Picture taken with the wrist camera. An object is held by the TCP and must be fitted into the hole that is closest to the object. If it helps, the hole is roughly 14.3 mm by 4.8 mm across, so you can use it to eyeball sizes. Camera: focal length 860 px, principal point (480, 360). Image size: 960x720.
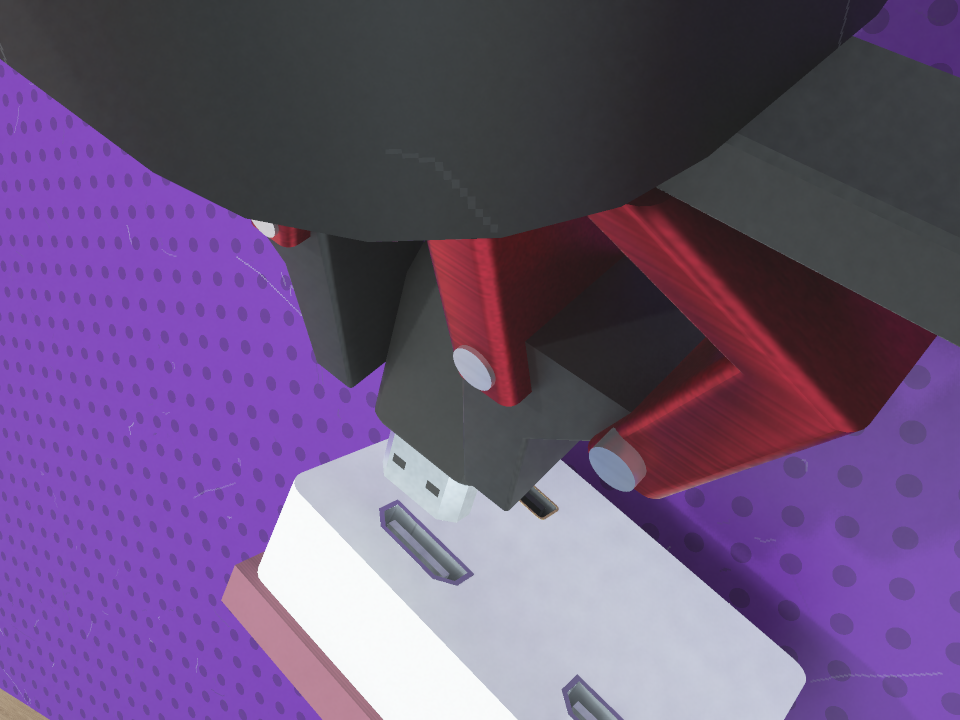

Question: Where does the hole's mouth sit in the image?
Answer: (420, 544)

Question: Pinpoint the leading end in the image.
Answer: (420, 491)

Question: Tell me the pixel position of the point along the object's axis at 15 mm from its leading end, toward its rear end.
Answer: (445, 405)

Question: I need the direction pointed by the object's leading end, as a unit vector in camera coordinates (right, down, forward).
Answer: [-0.25, 0.80, 0.54]

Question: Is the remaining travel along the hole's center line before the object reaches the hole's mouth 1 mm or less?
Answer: No

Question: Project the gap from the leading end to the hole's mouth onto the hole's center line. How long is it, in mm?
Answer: 8 mm

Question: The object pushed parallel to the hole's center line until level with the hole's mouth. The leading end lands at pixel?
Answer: (400, 530)

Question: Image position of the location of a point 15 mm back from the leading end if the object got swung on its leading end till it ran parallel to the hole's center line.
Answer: (463, 407)

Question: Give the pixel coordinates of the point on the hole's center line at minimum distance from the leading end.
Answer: (441, 505)

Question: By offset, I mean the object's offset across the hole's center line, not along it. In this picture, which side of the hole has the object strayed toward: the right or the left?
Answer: It has strayed toward the left.

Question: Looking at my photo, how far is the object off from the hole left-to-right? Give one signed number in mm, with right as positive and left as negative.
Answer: -3 mm

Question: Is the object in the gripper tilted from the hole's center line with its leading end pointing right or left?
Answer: Right

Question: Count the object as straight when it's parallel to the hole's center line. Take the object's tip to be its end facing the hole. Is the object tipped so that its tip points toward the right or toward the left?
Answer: Its tip points toward the right.

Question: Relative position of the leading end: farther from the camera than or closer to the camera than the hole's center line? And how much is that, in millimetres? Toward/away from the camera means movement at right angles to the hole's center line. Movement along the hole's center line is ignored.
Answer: 0 mm

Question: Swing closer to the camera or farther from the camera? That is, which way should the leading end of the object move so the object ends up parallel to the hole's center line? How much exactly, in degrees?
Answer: Closer, 5°

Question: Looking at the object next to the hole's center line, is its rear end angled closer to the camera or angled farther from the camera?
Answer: Closer
